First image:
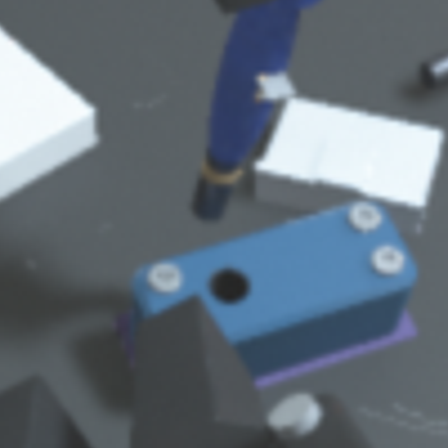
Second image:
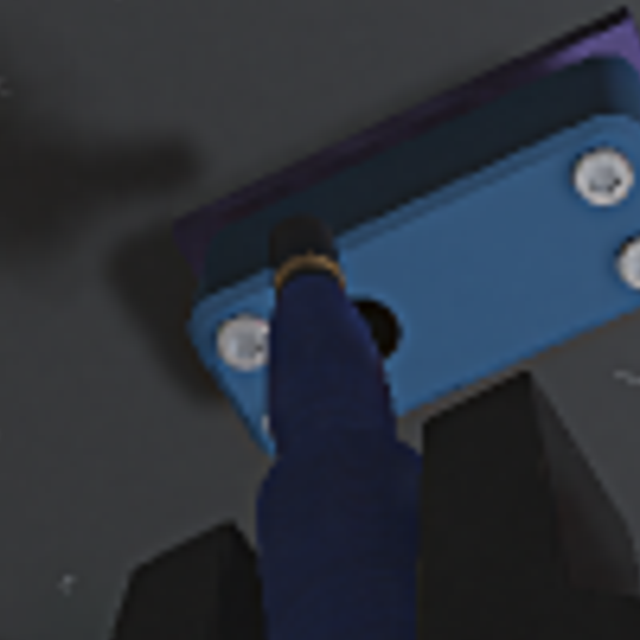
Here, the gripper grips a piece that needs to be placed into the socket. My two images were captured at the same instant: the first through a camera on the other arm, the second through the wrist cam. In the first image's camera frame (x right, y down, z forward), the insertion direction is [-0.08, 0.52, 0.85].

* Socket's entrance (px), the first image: x=229, y=285
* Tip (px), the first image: x=207, y=209
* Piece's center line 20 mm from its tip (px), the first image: x=230, y=137
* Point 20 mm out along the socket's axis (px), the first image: x=237, y=222
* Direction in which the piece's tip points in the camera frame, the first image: [-0.21, 0.55, 0.81]
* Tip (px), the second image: x=301, y=244
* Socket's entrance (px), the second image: x=362, y=332
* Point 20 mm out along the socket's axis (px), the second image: x=352, y=426
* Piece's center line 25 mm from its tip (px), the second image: x=319, y=345
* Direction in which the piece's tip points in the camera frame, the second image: [-0.16, -0.40, 0.90]
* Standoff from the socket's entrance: 0.006 m
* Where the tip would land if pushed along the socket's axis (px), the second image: x=305, y=220
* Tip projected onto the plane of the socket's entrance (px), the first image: x=205, y=227

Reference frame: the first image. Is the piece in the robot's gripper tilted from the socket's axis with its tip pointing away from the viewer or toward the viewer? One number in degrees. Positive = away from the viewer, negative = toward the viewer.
-3

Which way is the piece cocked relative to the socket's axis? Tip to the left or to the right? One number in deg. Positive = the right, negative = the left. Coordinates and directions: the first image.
-7

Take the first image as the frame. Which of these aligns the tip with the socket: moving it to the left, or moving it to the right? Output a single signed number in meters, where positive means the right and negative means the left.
0.005

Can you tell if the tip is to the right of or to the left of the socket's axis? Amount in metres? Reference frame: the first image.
0.005 m left

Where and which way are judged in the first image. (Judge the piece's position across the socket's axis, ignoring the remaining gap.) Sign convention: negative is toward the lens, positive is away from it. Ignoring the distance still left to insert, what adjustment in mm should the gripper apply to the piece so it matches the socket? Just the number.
-12

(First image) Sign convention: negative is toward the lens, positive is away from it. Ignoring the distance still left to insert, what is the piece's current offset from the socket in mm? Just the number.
12

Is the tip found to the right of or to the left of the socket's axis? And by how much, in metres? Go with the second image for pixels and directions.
0.007 m left

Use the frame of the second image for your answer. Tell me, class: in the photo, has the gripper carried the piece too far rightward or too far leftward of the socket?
It has carried it too far leftward.
